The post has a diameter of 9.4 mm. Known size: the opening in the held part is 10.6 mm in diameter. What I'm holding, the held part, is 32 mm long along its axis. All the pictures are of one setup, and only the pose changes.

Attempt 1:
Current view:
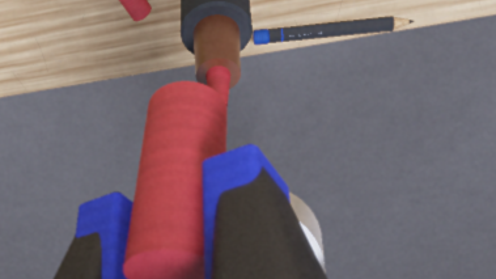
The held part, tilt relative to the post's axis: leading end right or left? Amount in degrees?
4 degrees right
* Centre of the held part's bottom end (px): [187, 110]
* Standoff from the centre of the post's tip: 2.0 mm

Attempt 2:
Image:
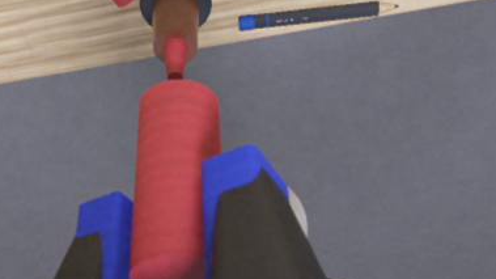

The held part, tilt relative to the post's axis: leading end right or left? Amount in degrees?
0 degrees
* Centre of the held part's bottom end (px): [178, 107]
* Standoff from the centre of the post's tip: 6.0 mm

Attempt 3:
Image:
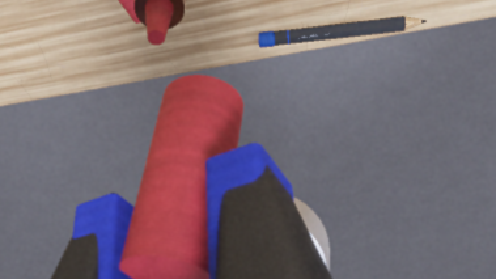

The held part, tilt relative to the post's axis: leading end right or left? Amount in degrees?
8 degrees right
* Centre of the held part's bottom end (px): [203, 102]
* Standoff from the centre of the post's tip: 1.9 mm

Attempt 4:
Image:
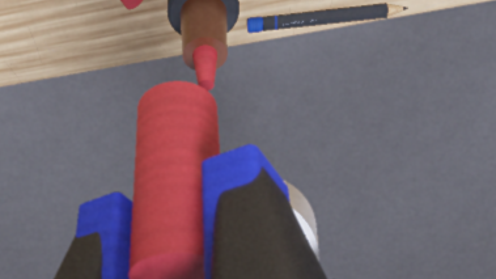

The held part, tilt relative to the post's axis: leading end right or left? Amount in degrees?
1 degree left
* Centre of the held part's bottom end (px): [177, 109]
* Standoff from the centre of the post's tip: 4.8 mm

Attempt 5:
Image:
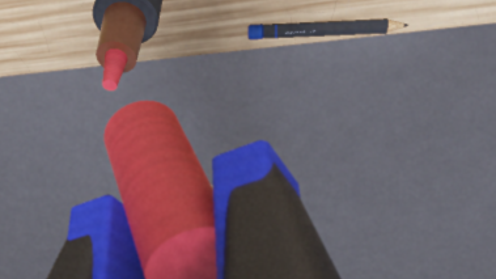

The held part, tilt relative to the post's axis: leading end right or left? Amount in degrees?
18 degrees left
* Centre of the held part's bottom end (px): [141, 133]
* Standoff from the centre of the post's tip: 12.0 mm

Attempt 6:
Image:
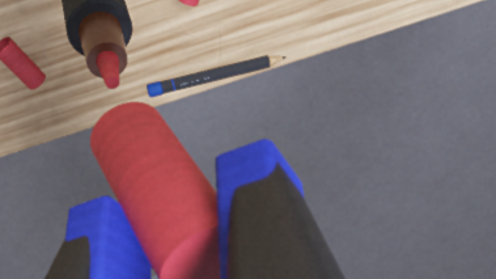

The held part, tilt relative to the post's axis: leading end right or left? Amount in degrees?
12 degrees left
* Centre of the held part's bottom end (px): [127, 134]
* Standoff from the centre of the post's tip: 13.0 mm

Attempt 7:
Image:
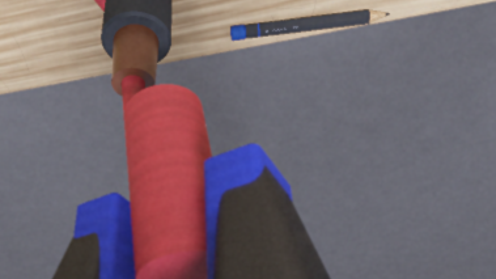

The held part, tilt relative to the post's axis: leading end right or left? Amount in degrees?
6 degrees left
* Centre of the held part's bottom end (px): [163, 113]
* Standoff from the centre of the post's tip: 2.6 mm

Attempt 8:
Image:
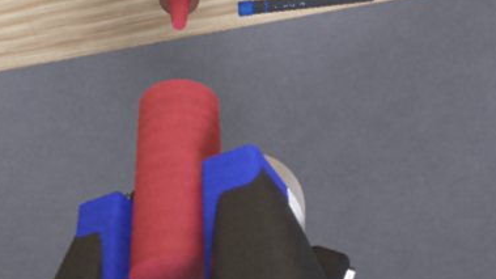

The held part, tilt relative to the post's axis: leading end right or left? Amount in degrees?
0 degrees
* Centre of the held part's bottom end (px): [178, 107]
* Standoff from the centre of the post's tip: 22.1 mm
